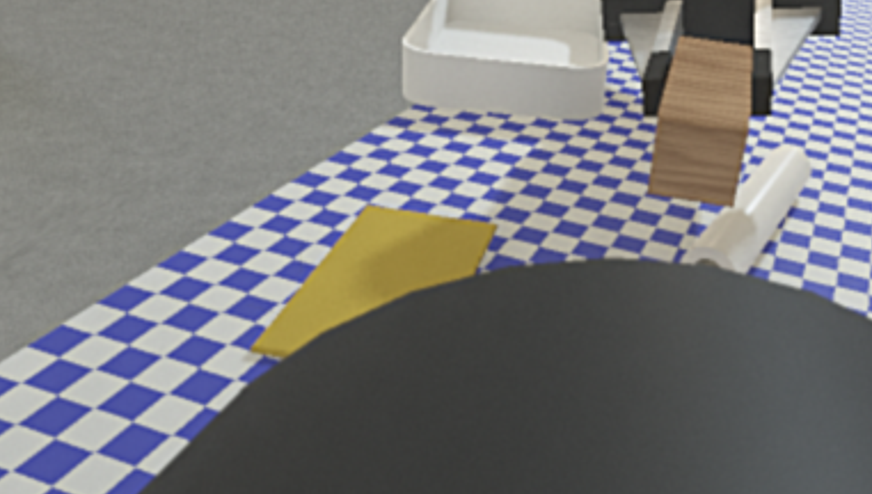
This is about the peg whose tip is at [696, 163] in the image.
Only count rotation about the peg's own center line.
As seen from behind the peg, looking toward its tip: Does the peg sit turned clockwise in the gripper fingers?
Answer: No
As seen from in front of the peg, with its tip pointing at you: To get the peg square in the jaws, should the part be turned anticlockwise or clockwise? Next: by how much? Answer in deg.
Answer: 10.2° anticlockwise
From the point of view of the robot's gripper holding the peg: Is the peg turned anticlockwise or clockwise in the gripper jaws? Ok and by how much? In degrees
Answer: 10.2° anticlockwise
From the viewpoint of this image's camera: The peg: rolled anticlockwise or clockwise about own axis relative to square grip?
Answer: Clockwise
